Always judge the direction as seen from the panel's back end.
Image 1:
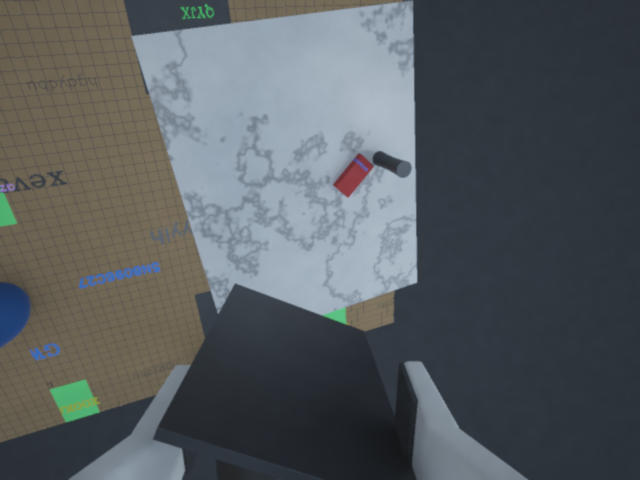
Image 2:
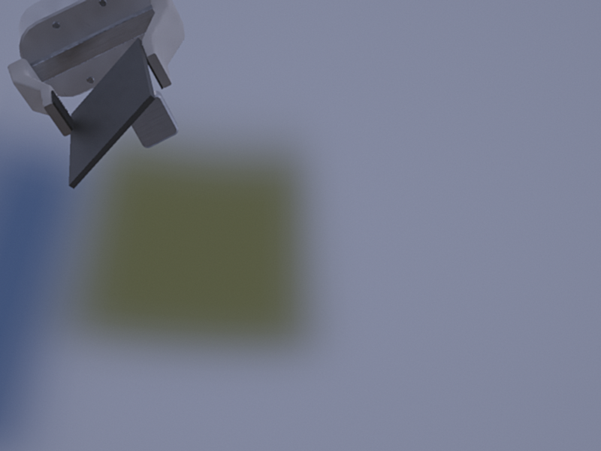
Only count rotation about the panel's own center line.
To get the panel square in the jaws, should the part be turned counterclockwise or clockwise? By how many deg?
Counterclockwise, 22.6°

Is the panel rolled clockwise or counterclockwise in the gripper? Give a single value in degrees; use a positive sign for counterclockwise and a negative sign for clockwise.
-22.6
